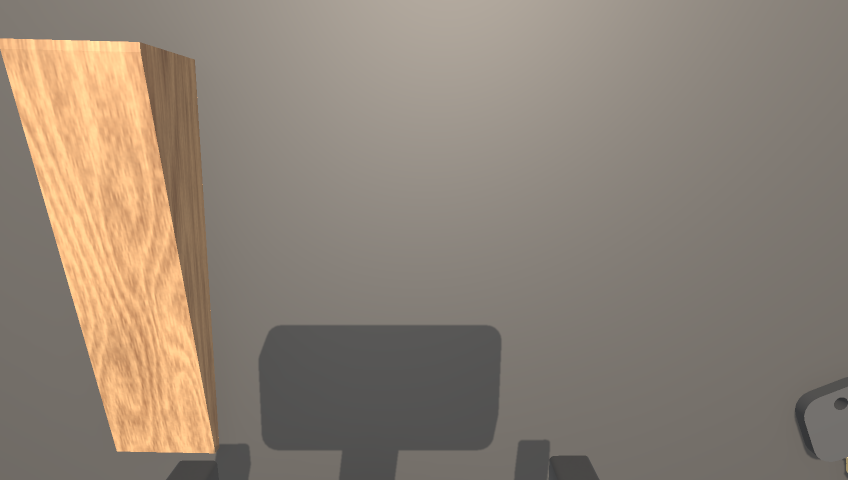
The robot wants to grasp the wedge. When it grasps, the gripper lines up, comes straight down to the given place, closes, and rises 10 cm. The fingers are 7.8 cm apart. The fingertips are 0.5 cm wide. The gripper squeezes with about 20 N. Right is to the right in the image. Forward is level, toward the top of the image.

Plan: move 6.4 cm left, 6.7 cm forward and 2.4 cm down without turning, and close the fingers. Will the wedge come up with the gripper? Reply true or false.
true
